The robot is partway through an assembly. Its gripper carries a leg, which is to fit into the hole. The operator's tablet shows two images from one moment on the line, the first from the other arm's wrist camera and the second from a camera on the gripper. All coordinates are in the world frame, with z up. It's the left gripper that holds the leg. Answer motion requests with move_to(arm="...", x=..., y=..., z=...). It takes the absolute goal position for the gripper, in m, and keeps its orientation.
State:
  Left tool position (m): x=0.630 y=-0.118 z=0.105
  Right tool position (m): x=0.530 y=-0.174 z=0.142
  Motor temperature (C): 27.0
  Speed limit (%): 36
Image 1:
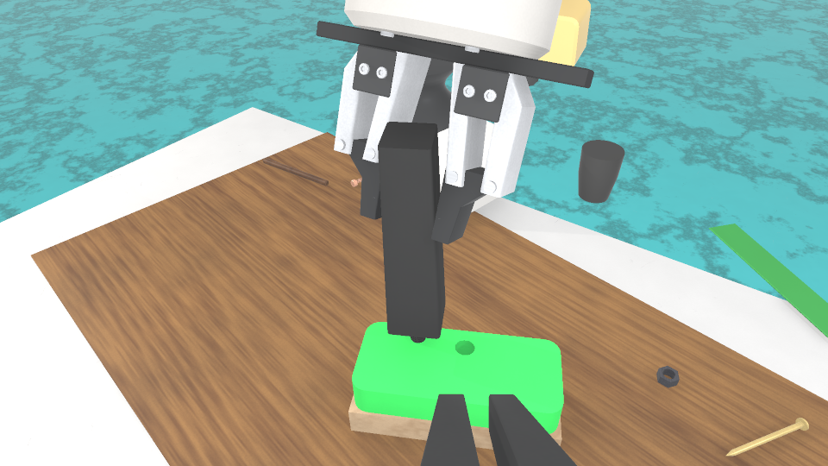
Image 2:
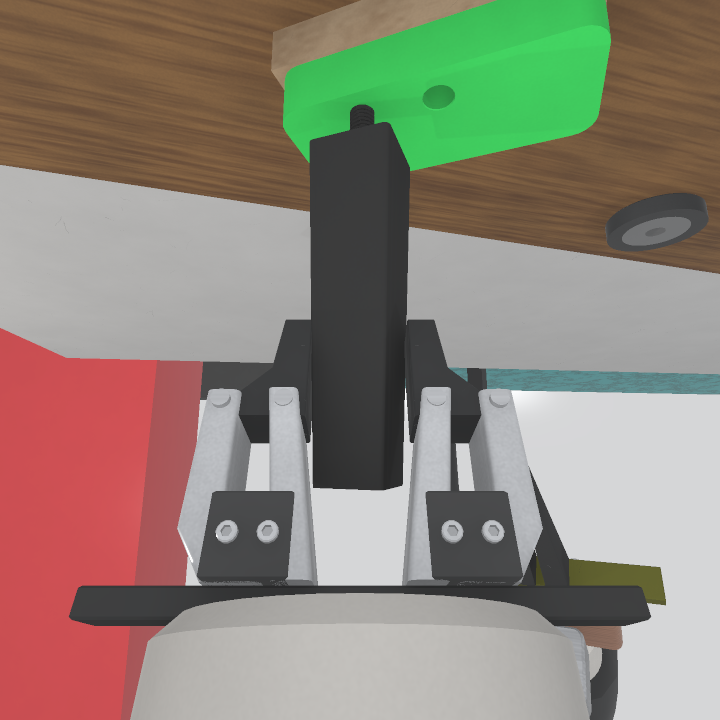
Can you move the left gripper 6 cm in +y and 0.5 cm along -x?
move_to(arm="left", x=0.625, y=-0.058, z=0.105)
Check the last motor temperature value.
27.0 C
